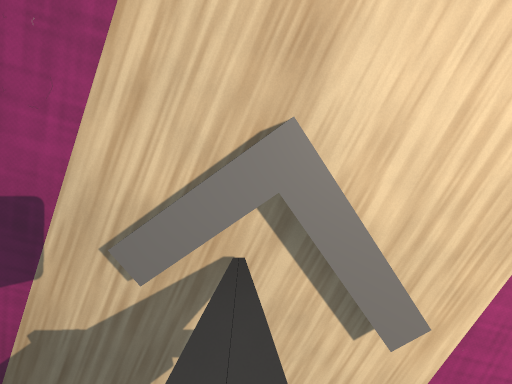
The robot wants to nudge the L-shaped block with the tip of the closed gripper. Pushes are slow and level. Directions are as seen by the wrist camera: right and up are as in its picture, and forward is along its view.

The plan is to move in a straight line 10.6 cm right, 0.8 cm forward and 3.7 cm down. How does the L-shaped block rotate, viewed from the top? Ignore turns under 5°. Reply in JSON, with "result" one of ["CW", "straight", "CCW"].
{"result": "CCW"}
